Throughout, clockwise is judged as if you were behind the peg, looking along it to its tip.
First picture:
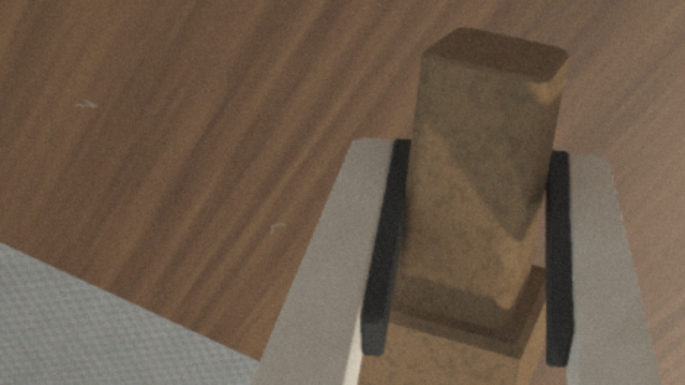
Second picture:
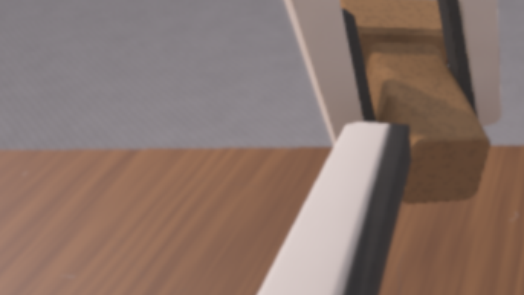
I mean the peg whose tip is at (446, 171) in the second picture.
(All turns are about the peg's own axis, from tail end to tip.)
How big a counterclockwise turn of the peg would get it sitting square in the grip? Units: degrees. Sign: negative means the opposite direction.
-15
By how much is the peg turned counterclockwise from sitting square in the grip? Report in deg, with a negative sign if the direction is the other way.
15
